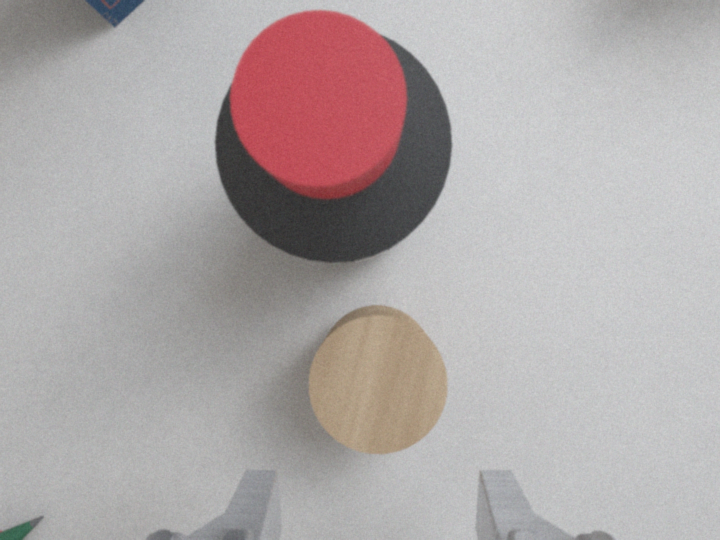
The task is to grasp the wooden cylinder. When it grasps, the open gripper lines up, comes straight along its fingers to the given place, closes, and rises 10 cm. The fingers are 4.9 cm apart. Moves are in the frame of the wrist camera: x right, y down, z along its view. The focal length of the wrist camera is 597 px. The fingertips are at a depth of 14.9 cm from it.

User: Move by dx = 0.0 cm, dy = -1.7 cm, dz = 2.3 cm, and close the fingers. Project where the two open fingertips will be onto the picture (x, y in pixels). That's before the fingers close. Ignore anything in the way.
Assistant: [289, 411] and [460, 411]

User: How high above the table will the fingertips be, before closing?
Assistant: 4.5 cm

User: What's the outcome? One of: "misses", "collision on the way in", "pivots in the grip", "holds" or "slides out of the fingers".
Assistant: slides out of the fingers

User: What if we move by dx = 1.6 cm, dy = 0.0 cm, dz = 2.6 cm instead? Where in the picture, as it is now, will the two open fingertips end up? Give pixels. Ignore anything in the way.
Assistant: [344, 466] and [512, 466]

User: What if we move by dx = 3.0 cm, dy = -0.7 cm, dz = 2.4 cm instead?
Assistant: [395, 444] and [565, 444]

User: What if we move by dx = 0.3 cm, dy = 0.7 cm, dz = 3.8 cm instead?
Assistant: [306, 475] and [463, 475]

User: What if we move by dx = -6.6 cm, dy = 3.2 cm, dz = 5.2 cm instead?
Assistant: [103, 536] and [248, 537]
